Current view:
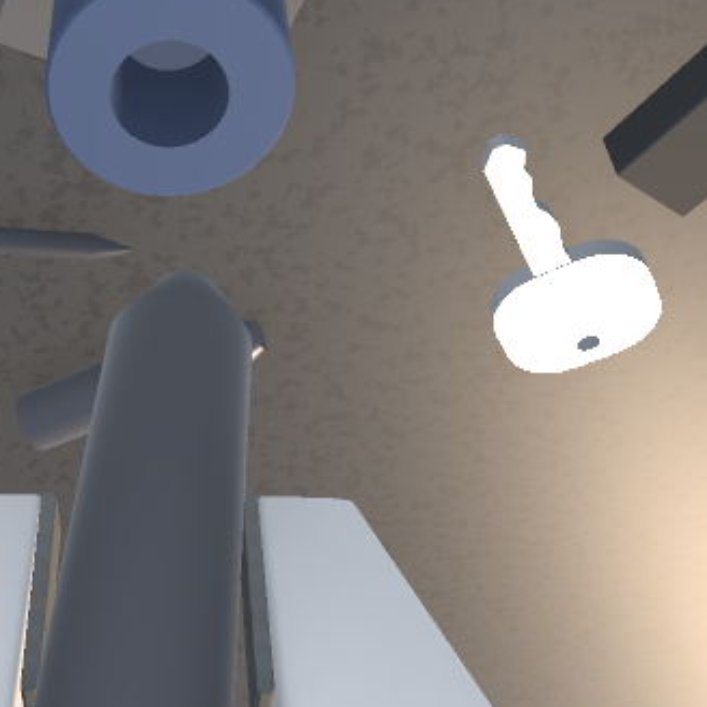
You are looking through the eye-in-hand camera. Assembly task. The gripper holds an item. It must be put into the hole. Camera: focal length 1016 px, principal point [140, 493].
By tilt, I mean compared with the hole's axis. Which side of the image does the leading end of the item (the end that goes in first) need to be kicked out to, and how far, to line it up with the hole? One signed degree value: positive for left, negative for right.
5°
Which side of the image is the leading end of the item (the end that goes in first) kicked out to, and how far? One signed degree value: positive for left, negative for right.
-5°
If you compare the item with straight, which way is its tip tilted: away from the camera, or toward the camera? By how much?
Away from the camera, 8 degrees
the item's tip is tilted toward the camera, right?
no
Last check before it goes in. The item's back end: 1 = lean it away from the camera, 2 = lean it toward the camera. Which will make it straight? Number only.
1
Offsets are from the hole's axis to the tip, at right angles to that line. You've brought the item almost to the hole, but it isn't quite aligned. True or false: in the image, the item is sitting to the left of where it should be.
False
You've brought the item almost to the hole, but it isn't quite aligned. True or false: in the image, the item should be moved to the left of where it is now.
True
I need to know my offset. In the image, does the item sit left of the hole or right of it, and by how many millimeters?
Right of it, 1 mm
